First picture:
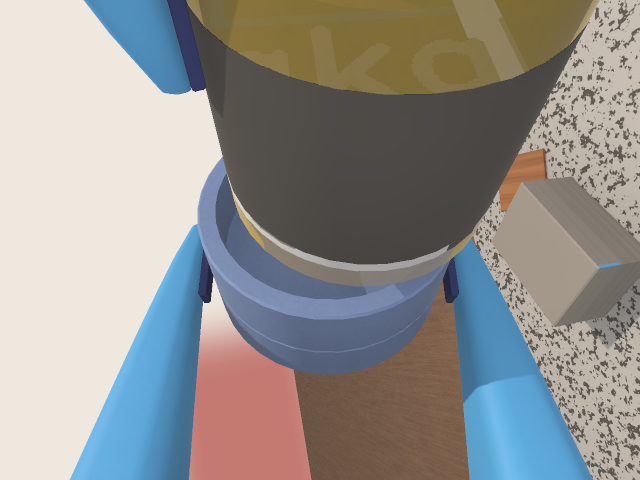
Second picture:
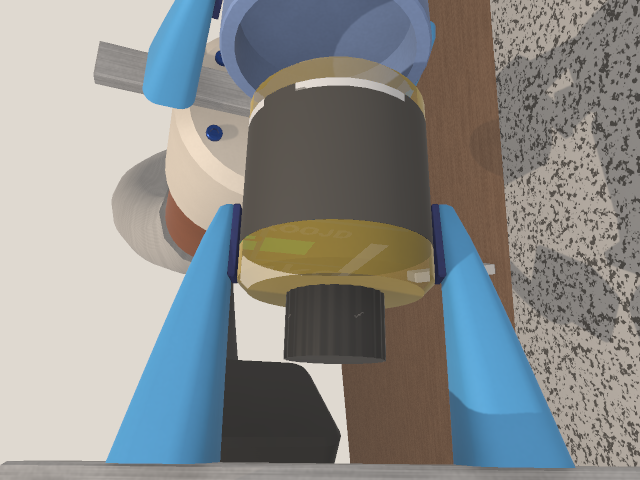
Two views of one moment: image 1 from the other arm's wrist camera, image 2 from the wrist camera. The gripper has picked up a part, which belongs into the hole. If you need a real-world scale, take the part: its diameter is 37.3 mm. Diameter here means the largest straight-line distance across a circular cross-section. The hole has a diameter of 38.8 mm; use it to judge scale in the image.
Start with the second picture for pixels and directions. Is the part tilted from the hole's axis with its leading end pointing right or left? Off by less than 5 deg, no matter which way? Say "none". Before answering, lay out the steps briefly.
Leading end at (336, 108)
50 mm back along its center line: (334, 340)
If it were straight, that would be at (338, 337)
The difference has a component of 3.4 px left
At about 5.53 px/mm, that's 3.4 / 5.53 = 0.6 mm
Its tail end leans asin(0.6 / 50) = 1° that way, so its leading end points right
Answer: none
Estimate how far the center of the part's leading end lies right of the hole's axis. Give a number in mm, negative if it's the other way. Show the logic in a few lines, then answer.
Leading end at (336, 108), hole at (325, 58)
Gap along the axis ≈ 9.2 mm
Pushed straight in, it lands at (336, 75)
Its miss has a component of 11.2 px right
Scale that way ≈ 4.53 px/mm
Offset = 11.2 / 4.53 = 2.5 mm
Answer: 2.5
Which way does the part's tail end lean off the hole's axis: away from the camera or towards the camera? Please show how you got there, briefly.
Leading end at (336, 108)
50 mm back along its center line: (334, 340)
If it were straight, that would be at (338, 337)
The difference has a component of 3.7 px away from the camera
At about 1.07 px/mm, that's 3.7 / 1.07 = 3.5 mm
Its tail end leans asin(3.5 / 50) = 4° that way, so its leading end points towards the camera
Answer: away
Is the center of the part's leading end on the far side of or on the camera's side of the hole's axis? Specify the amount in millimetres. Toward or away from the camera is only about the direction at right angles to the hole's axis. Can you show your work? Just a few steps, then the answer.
The second picture: leading end at (336, 108), hole at (325, 58)
The first picture: leading end at (357, 181), hole at (328, 199)
Let g be the gap along the axis, d the offset away from the second picture's camera, and s the offset to the right in the second picture
s ≈ 2.5 mm
In the second picture it looks 10.3 mm out along the axis: 0.72 g + 0.69 d - 0.01 s = 10.3
In the first picture it looks 2.8 mm out along the axis: 0.65 g - 0.7 d + 0.3 s = 2.8
Solving: g = 9.1 mm, d = 5.5 mm
Answer: 5.5 mm to the far side
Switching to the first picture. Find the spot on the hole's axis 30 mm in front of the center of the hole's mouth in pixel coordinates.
(330, 38)
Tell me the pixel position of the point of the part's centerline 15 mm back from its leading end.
(366, 105)
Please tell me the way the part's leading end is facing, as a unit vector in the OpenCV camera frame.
[0.00, 0.52, 0.85]
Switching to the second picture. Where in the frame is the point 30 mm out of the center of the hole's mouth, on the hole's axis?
(324, 179)
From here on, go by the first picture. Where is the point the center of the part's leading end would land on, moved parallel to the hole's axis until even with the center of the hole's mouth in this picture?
(354, 218)
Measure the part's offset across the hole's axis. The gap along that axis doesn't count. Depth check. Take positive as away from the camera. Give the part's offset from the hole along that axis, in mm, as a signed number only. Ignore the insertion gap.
-3.8
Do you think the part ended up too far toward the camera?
Yes
